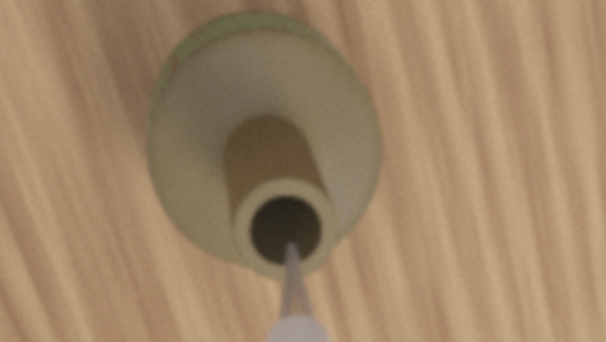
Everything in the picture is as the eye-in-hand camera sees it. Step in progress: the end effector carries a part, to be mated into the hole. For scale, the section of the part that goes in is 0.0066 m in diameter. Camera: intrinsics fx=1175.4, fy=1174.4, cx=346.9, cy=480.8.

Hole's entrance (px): (285, 231)
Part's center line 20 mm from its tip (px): (293, 279)
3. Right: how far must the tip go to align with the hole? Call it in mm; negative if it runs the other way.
-0.3
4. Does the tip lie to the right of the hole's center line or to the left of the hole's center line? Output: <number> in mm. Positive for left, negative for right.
-0.3
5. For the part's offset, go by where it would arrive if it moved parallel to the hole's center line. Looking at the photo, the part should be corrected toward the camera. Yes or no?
Yes
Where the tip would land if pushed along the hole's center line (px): (288, 234)
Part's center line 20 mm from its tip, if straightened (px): (302, 285)
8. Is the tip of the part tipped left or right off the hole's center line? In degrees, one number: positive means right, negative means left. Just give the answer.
3
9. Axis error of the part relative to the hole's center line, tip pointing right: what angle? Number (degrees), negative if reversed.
3
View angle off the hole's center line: 18°
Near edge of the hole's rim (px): (276, 195)
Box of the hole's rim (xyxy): [249, 194, 322, 266]
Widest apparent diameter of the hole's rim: 74 px
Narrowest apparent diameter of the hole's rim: 71 px
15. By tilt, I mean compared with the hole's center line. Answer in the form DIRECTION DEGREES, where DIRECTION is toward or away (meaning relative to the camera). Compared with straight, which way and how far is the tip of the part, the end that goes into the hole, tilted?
away 4
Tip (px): (291, 246)
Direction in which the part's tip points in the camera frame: [-0.06, -0.45, 0.89]
